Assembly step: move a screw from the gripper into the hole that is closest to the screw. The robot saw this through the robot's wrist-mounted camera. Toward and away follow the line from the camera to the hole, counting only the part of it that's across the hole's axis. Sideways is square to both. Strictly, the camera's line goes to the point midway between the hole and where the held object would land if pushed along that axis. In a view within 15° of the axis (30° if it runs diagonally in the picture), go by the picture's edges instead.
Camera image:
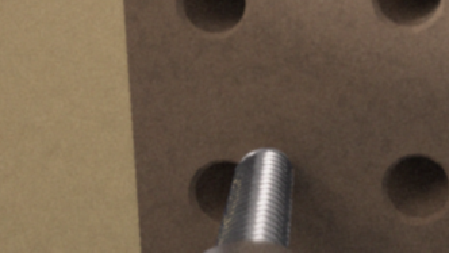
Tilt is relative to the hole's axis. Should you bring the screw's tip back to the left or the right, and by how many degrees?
The right, 13°
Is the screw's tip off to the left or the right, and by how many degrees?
The left, 13°
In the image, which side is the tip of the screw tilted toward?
Left
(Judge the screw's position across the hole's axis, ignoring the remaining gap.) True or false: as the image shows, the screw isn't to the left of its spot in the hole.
True
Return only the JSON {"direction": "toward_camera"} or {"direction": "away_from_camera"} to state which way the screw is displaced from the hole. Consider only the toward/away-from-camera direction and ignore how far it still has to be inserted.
{"direction": "toward_camera"}
